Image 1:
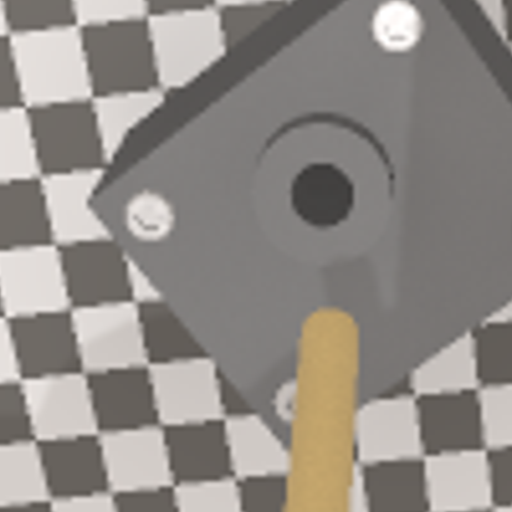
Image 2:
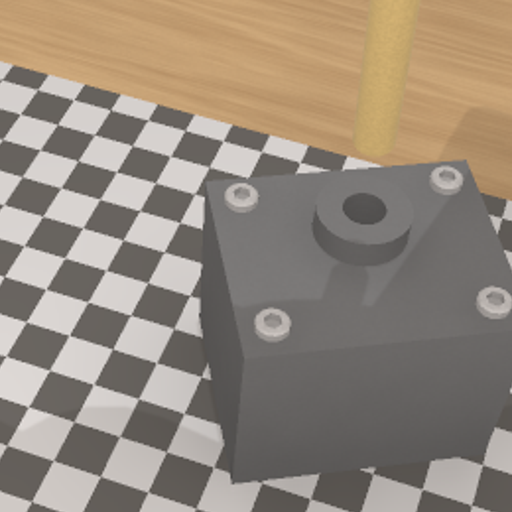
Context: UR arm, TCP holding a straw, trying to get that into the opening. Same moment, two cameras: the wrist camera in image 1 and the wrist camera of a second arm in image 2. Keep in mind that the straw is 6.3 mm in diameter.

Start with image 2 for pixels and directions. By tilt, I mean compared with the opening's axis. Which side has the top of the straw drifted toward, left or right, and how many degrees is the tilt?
Left, 1.7°

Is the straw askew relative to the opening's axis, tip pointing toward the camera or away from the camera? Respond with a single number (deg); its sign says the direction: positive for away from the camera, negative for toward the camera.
9.0

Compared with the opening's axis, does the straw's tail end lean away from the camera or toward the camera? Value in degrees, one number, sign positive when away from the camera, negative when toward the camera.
-9.0

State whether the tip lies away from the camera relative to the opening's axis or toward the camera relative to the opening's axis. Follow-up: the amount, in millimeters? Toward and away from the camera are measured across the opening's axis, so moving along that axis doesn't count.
9 mm toward

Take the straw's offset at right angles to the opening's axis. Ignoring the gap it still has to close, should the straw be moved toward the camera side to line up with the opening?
No

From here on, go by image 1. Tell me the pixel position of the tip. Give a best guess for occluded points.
[330, 335]

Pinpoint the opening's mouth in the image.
[322, 195]

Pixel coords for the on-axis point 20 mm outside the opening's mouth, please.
[312, 243]

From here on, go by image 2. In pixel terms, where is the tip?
[374, 139]

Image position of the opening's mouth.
[364, 208]

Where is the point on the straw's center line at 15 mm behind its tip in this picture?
[385, 67]

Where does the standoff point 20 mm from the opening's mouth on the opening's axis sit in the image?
[383, 115]

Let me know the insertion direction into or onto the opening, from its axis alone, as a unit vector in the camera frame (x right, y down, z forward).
[-0.04, 0.60, 0.80]

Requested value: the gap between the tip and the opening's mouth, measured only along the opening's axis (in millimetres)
23

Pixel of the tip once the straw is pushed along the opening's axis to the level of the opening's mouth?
[353, 247]

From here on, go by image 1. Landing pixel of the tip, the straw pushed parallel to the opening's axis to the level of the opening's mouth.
[339, 273]

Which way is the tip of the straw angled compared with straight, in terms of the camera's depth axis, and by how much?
Toward the camera, 8.8°

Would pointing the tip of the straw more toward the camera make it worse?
Yes
